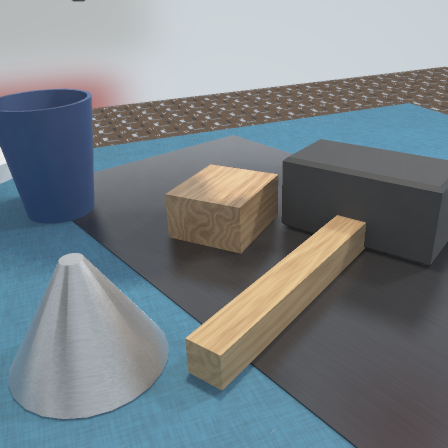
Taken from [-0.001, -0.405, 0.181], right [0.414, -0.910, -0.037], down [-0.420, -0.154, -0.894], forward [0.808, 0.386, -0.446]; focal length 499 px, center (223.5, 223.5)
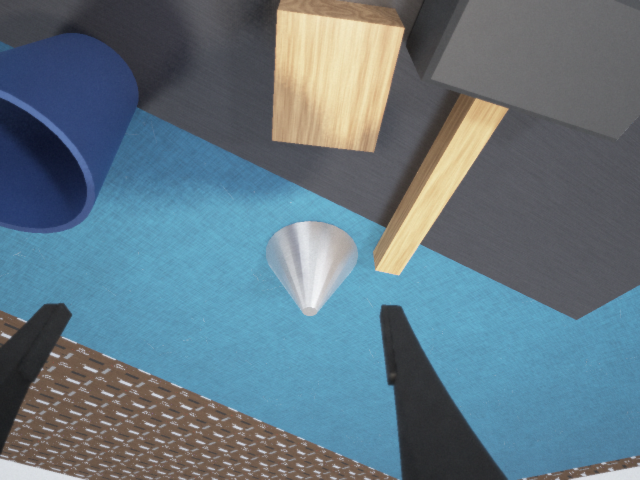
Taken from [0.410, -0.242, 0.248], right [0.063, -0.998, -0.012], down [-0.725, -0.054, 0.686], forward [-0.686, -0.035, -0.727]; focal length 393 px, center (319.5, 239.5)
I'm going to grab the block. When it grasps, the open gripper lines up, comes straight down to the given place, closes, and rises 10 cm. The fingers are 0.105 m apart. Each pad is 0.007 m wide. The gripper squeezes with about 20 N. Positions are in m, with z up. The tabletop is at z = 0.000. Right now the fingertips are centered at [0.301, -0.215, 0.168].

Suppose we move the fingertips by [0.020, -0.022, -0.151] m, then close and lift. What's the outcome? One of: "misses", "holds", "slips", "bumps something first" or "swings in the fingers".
holds

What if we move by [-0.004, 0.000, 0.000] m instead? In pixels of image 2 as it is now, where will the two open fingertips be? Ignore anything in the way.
[73, 314] and [378, 316]

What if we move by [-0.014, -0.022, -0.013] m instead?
[156, 306] and [428, 308]

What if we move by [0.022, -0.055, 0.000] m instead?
[225, 273] and [573, 274]

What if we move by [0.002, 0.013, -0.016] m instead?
[50, 266] and [339, 267]

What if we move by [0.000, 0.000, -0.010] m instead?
[82, 286] and [377, 287]

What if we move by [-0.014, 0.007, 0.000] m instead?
[64, 330] and [355, 332]

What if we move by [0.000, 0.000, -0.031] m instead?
[106, 244] and [372, 244]

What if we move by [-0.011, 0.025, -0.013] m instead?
[27, 295] and [304, 296]
